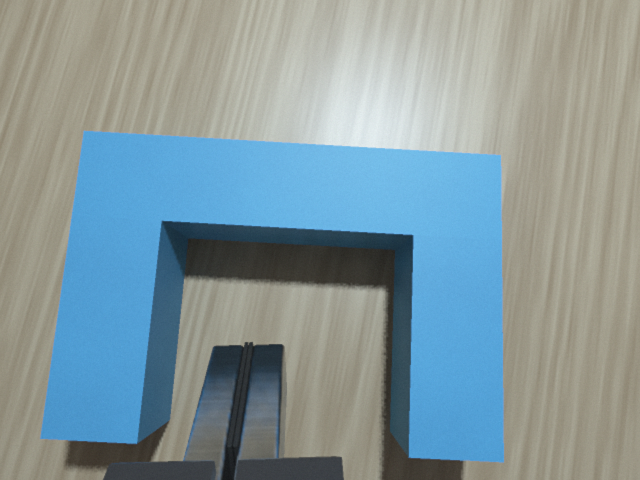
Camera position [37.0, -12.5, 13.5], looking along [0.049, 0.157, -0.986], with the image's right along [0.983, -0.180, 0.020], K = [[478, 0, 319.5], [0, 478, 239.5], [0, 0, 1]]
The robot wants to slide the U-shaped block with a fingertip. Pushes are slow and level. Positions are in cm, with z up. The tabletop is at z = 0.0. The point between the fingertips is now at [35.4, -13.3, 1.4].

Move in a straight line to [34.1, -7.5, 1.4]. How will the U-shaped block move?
It slides, and turns clockwise by about 15° (seen from above).
